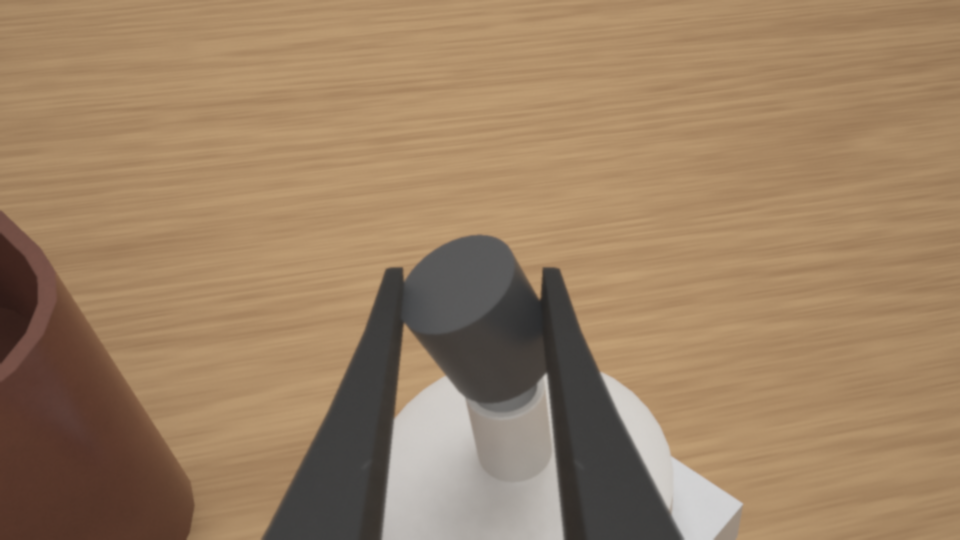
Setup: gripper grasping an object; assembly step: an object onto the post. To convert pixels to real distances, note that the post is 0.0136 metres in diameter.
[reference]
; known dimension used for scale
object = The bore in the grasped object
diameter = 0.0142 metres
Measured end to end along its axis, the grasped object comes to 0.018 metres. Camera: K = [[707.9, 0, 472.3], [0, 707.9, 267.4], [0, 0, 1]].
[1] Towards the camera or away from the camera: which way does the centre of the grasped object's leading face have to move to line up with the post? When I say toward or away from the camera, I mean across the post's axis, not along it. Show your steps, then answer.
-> Leading end at (503, 354), post at (504, 386)
Gap along the axis ≈ 8.7 mm
Pushed straight on, it lands at (509, 390)
Its miss has a component of 4.9 px towards the camera
Scale that way ≈ 4.55 px/mm
Offset = 4.9 / 4.55 = 1.1 mm
Answer: Away
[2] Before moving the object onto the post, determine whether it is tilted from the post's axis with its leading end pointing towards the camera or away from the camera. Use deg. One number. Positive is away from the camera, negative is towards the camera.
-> 3
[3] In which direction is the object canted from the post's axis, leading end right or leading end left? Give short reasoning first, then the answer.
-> Leading end at (503, 354)
10 mm back along its center line: (477, 315)
If it were straight, that would be at (496, 307)
The difference has a component of 19.6 px left
At about 6.68 px/mm, that's 19.6 / 6.68 = 2.9 mm
Its back end leans asin(2.9 / 10) = 17° that way, so its leading end points right
Answer: Right
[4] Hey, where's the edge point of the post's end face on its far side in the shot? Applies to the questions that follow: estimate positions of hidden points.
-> (499, 357)
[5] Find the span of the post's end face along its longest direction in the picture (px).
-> 81
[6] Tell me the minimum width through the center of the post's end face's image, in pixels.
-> 61
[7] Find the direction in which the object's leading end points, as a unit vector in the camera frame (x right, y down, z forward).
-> [0.42, 0.65, 0.63]
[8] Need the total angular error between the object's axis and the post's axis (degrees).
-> 17
